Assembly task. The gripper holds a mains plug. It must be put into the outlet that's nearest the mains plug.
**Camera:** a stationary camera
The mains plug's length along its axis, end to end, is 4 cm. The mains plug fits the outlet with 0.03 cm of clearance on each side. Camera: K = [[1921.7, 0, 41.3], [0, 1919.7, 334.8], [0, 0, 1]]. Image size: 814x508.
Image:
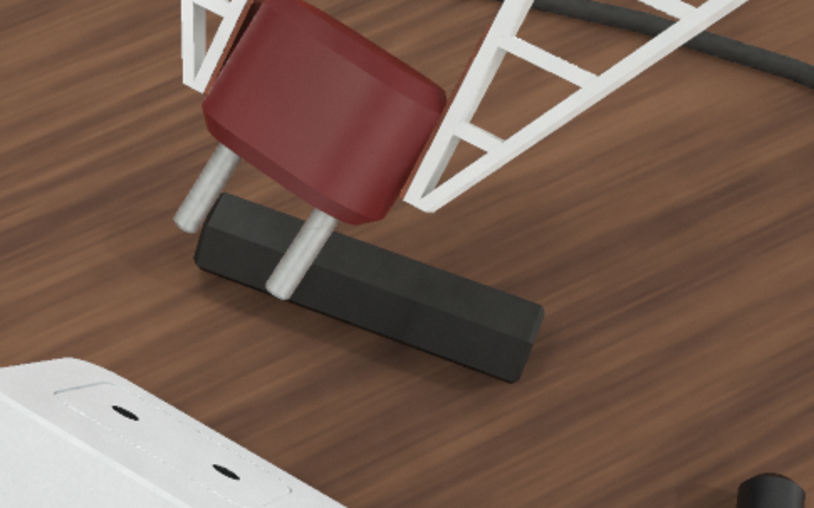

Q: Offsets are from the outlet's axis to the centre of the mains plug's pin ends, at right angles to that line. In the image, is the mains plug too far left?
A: Yes
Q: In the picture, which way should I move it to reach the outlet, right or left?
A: right
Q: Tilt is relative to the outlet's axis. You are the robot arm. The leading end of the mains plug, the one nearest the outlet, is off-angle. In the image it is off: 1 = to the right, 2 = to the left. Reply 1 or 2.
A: 2
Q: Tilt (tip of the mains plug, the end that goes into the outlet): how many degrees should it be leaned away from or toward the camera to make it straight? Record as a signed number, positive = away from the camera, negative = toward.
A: -3°
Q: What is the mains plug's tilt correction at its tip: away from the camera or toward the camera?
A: The tip needs 3° toward the camera.
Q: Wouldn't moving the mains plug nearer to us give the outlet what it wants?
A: Yes
